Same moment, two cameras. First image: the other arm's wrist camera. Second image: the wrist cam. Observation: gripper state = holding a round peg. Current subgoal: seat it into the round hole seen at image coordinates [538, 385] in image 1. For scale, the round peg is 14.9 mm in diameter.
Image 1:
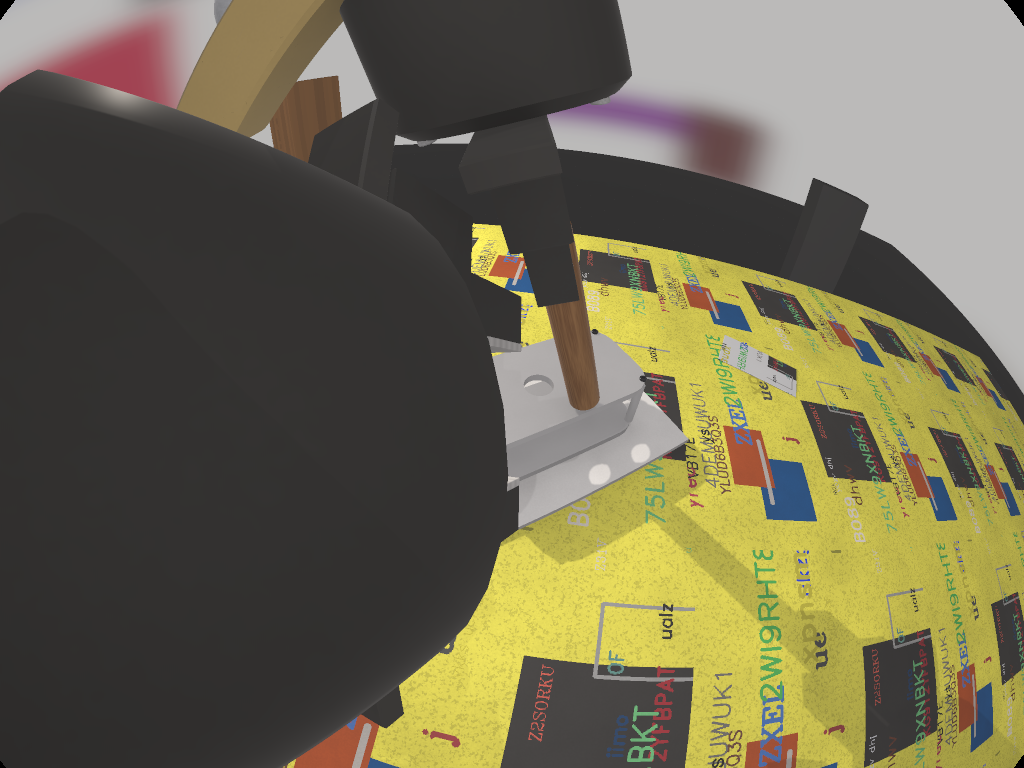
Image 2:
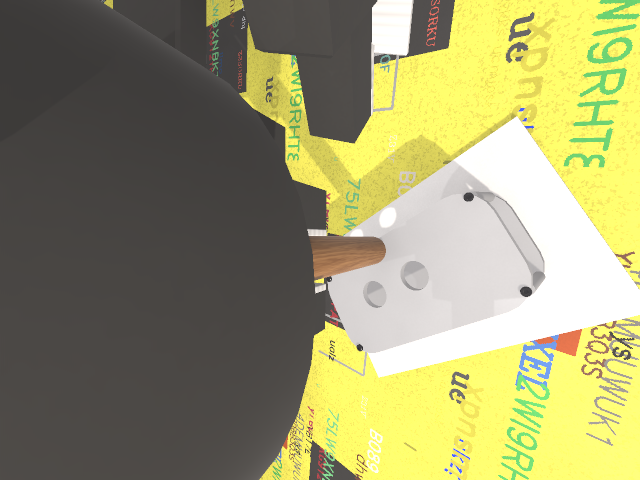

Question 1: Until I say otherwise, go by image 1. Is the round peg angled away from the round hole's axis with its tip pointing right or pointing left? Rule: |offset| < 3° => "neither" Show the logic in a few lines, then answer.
Tip at x=584, y=397
50 mm back along its center line: x=568, y=319
If it were straight, that would be at x=603, y=309
The difference has a component of 33.2 px left
At about 2.58 px/mm, that's 33.2 / 2.58 = 12.9 mm
Its back end leans asin(12.9 / 50) = 15° that way, so its tip points right
Final answer: right
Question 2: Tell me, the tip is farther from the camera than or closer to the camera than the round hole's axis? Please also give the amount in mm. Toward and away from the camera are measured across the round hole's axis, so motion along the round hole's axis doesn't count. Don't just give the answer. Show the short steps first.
Image 1: tip at x=584, y=397, round hole at x=538, y=385
Image 2: tip at x=372, y=250, round hole at x=414, y=275
Let g be the gap along the axis, d the offset away from image 1's camera, and s the offset to the right in image 1
s ≈ 23.0 mm
In image 1 it looks -3.6 mm out along the axis: 0.71 g + 0.7 d - 0.06 s = -3.6
In image 2 it looks -20.5 mm across the axis (down is positive): 0.8 d - 0.6 s = -20.5
Solving: g = 5.1 mm, d = -8.4 mm
Final answer: closer, 8.4 mm
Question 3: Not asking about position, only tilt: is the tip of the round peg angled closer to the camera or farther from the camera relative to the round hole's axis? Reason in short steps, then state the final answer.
If it were straight, the round peg would be seen about 45° from end-on
It's seen about 37° from end-on
Its back end leans 45 - 37 = 8° closer to the camera, so its tip points farther from the camera
Final answer: farther
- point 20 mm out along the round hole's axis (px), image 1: x=542, y=354
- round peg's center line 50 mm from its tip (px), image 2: x=335, y=255
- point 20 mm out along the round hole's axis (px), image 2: x=394, y=283
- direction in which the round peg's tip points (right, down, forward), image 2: [0.44, -0.01, 0.90]
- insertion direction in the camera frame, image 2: [0.67, -0.10, 0.73]
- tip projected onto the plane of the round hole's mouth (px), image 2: x=377, y=249
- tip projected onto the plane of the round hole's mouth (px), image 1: x=582, y=405
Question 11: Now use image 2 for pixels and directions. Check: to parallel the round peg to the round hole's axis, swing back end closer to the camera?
no
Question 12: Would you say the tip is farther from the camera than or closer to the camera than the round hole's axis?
farther
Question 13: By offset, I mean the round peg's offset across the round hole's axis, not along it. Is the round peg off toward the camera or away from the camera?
away from the camera
